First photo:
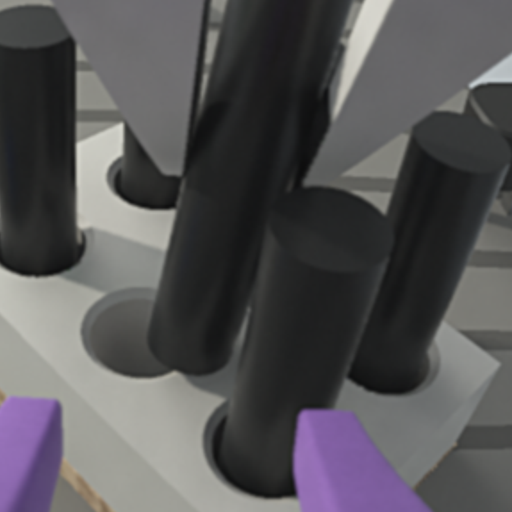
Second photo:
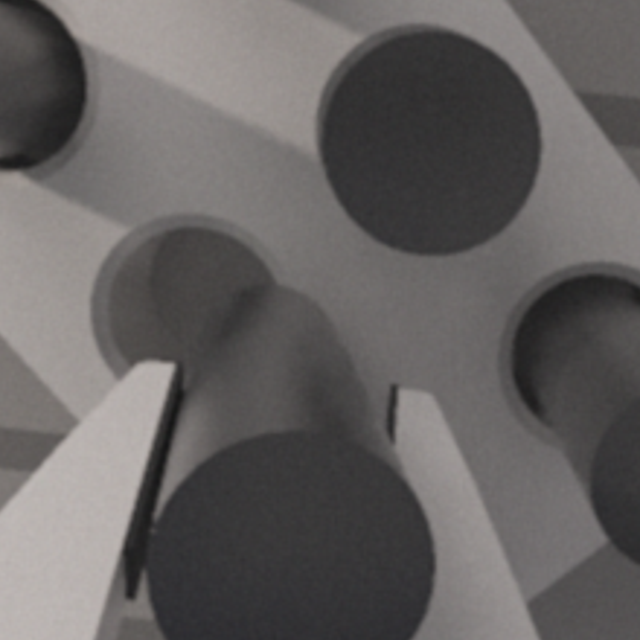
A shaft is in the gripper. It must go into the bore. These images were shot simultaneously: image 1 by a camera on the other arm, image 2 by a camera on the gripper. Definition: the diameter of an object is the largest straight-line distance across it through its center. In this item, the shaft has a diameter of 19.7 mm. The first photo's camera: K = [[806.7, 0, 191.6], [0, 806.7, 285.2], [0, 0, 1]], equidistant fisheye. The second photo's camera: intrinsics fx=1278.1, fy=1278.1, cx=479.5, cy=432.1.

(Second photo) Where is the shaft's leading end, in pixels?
(269, 355)
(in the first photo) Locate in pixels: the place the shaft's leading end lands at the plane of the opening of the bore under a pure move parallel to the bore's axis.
(189, 348)
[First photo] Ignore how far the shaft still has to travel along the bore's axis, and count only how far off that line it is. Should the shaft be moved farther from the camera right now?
Yes
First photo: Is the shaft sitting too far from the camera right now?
No
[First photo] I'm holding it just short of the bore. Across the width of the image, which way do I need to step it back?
To the left.
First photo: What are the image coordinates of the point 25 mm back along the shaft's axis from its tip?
(214, 259)
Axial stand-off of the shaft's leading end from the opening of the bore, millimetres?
2.3 mm
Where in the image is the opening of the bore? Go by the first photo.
(142, 331)
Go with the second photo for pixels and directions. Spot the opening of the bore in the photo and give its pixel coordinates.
(194, 316)
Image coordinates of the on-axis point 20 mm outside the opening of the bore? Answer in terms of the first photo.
(146, 269)
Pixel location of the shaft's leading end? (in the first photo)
(190, 341)
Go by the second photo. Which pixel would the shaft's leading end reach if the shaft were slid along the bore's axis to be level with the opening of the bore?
(270, 352)
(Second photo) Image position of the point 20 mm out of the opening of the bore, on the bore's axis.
(169, 342)
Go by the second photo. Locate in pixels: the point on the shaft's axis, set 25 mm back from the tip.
(273, 388)
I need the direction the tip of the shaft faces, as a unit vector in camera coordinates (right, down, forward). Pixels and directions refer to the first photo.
[-0.20, 0.71, 0.68]
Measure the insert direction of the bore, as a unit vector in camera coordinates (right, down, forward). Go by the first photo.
[-0.09, 0.70, 0.71]
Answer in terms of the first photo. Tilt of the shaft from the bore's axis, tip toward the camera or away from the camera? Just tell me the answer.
toward
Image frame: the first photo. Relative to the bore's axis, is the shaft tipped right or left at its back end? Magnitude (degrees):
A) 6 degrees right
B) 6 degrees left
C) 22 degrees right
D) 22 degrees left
A
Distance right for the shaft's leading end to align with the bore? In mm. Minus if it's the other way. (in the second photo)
-10.3
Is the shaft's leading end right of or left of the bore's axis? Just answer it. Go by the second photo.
right
